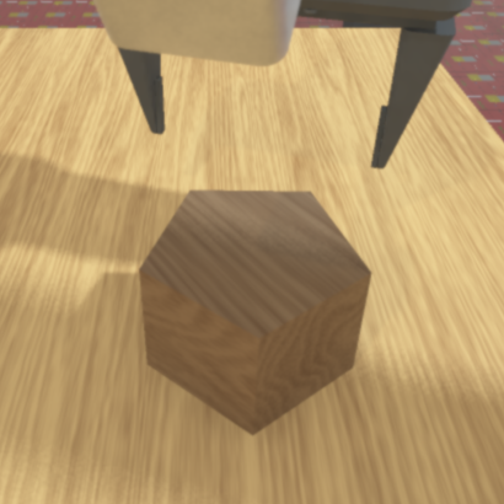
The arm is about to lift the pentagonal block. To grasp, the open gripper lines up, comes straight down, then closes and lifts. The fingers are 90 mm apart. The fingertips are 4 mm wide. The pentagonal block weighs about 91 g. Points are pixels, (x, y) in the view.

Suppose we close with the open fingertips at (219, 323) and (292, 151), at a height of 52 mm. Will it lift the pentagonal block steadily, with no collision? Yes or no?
No
